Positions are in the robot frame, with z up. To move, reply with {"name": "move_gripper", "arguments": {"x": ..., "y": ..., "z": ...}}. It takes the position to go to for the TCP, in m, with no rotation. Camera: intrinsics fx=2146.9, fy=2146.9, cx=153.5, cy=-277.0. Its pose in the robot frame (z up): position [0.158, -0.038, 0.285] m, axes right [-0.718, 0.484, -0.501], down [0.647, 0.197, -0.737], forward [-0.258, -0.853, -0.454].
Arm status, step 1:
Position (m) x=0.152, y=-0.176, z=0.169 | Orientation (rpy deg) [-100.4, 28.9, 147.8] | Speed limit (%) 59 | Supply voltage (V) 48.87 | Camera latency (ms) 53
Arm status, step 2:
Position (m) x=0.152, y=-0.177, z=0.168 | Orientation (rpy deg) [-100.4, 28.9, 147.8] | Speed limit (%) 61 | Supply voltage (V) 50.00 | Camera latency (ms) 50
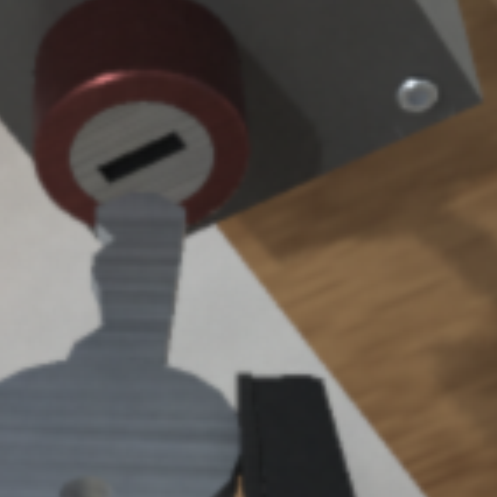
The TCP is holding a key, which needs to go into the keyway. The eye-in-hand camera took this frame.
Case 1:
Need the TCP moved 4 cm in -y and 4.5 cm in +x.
{"name": "move_gripper", "arguments": {"x": 0.197, "y": -0.217, "z": 0.168}}

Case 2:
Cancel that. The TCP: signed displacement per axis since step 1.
x=0.000, y=-0.001, z=-0.001

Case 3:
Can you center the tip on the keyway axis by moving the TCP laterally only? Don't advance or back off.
{"name": "move_gripper", "arguments": {"x": 0.154, "y": -0.178, "z": 0.164}}
